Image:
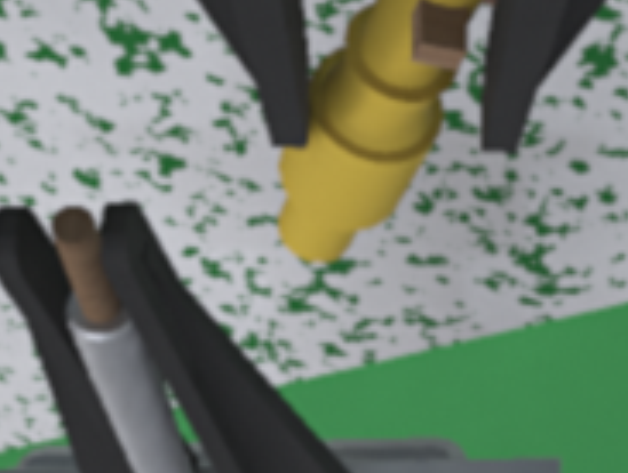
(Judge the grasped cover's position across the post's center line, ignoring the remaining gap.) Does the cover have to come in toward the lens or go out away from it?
out

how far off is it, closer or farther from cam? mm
closer, 9.2 mm

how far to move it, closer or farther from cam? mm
farther, 9.2 mm

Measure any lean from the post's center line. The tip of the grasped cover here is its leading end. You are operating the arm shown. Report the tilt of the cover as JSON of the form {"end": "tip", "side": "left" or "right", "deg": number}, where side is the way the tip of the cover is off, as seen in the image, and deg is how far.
{"end": "tip", "side": "left", "deg": 15}

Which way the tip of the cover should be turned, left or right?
It should be turned to the right.

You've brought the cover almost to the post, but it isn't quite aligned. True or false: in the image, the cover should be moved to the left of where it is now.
True

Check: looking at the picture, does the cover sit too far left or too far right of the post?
Too far right

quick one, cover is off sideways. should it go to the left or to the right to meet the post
to the left

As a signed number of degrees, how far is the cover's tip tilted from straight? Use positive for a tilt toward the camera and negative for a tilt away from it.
-5°

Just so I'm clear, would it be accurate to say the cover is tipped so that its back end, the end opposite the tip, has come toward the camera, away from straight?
Yes
